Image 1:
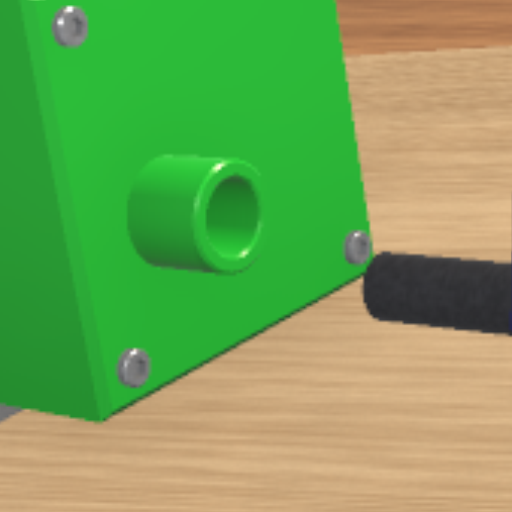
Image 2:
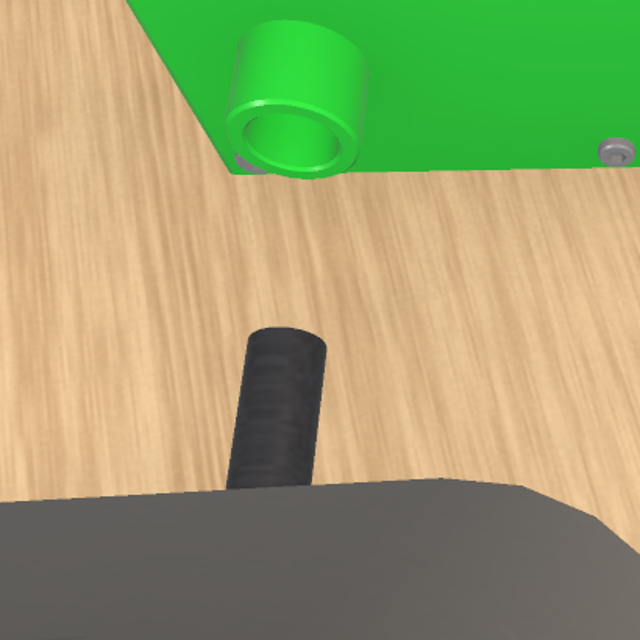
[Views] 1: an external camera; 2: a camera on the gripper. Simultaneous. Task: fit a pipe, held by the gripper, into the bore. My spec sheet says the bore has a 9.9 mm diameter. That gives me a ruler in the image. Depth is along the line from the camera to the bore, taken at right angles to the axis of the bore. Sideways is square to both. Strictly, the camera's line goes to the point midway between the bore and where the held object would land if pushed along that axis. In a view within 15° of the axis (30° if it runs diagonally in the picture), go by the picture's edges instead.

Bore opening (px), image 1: (234, 217)
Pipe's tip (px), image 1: (383, 286)
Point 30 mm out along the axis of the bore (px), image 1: (429, 234)
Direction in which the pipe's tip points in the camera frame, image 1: [-0.77, -0.03, 0.63]
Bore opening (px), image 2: (292, 143)
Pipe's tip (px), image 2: (287, 344)
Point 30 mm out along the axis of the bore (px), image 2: (259, 379)
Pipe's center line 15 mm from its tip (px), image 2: (271, 470)
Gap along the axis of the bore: 22.3 mm
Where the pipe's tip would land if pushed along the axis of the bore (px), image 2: (309, 180)
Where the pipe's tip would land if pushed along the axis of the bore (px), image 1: (242, 270)

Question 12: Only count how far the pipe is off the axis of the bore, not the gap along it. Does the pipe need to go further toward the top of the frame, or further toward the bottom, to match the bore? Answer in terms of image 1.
Further toward the top

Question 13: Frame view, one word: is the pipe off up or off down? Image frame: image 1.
down

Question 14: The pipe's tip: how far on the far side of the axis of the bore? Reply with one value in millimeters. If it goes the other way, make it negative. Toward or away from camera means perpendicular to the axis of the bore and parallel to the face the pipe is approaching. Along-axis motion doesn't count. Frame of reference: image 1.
2.5

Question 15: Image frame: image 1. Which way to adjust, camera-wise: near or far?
Near.

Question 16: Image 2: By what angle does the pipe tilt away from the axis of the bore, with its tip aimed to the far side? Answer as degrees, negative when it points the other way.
0.4
